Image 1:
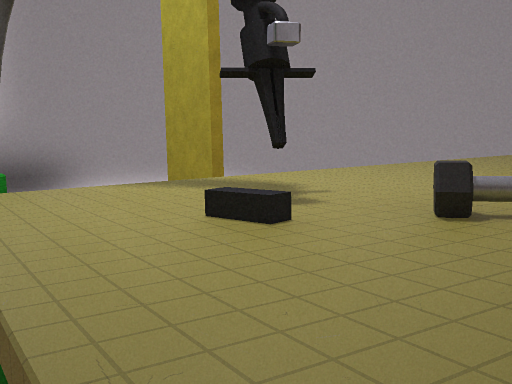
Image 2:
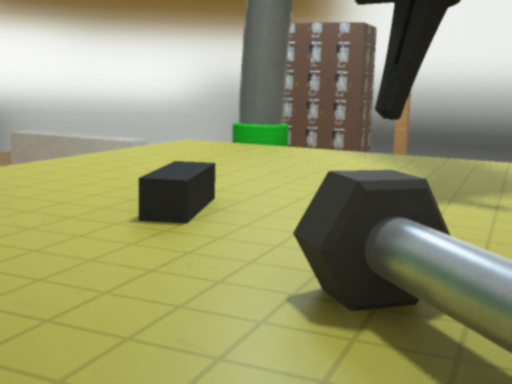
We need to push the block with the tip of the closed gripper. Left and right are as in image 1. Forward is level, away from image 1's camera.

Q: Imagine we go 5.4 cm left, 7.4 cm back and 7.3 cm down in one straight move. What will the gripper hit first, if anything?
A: The table
